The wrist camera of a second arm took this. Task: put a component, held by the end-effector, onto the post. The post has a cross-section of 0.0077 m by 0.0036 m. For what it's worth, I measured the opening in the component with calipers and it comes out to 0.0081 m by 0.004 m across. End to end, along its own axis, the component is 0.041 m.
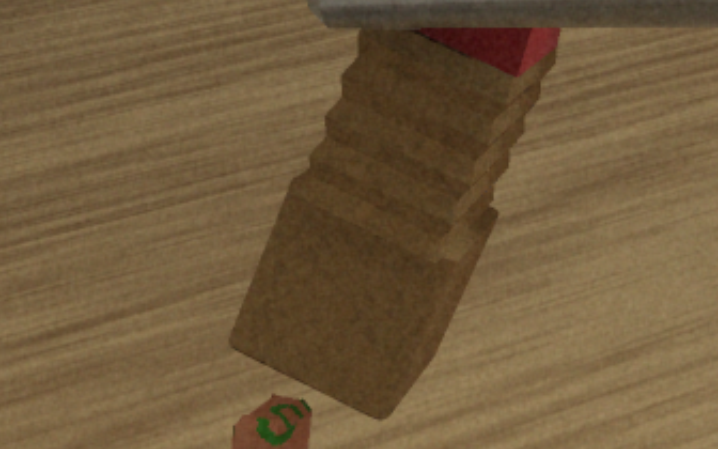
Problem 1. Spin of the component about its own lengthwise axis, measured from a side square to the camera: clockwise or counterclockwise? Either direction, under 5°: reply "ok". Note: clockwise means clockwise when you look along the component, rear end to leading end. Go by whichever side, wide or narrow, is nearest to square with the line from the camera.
clockwise
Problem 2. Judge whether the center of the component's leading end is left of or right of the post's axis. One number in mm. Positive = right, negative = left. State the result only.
4.0
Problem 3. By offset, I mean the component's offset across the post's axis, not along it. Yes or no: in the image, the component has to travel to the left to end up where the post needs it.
Yes
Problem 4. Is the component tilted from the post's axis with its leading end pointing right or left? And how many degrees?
16° left
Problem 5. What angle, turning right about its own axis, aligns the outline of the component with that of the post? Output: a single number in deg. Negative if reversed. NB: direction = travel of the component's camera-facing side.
-2
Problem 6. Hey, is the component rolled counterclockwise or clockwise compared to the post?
counterclockwise
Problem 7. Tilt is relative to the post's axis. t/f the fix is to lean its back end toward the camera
false
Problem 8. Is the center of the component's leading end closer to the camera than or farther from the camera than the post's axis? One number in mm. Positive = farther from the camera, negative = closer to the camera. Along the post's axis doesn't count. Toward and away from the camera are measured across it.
2.9
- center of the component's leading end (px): (335, 351)
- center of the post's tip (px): (274, 407)
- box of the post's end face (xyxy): [240, 393, 306, 422]
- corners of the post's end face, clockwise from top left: (240, 415), (272, 393), (306, 399), (277, 422)
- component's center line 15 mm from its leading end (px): (413, 168)
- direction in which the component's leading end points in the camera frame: [-0.38, 0.84, 0.39]
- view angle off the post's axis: 74°
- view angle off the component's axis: 68°
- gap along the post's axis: 3.8 mm
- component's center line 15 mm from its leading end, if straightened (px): (356, 147)
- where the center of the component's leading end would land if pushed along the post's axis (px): (330, 401)
